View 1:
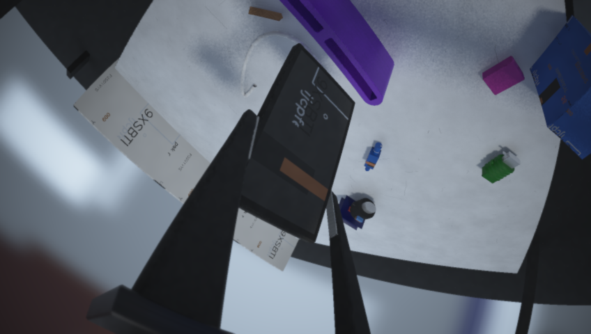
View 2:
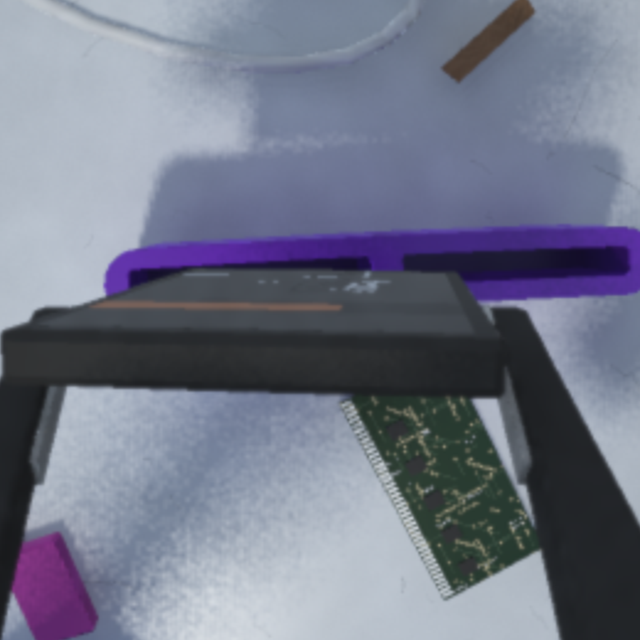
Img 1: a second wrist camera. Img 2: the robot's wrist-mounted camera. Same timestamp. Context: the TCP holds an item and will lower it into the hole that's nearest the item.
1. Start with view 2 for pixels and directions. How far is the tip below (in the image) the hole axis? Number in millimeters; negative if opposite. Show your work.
Tip at [322, 285], hole at [250, 277]
Gap along the axis ≈ 29.7 mm
Pushed straight in, it lands at [315, 277]
Its miss has a component of 0.5 px toward the top of the picture
Scale that way ≈ 3.74 px/mm
Offset = 0.5 / 3.74 = 0.1 mm
=> -0.1
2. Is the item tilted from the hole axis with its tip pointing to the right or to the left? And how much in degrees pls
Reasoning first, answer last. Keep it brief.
Tip at [322, 285]
50 mm back along its center line: [297, 309]
If it were straight, that would be at [338, 304]
The difference has a component of 40.5 px to the left
At about 5.47 px/mm, that's 40.5 / 5.47 = 7.4 mm
Its tail end leans asin(7.4 / 50) = 9° that way, so its tip points to the right
=> right, 9°
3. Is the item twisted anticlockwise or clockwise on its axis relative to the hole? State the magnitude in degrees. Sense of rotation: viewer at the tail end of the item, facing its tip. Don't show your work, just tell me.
clockwise, 3°
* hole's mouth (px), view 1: [352, 70]
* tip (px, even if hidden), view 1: [326, 74]
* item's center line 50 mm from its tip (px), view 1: [306, 131]
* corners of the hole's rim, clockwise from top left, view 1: [323, 41], [331, 37], [377, 98], [369, 100]
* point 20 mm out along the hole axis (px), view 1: [344, 85]
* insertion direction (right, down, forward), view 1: [0.42, -0.78, 0.46]
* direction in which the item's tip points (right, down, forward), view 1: [0.31, -0.87, 0.39]
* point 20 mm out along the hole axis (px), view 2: [248, 282]
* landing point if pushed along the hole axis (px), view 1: [339, 53]
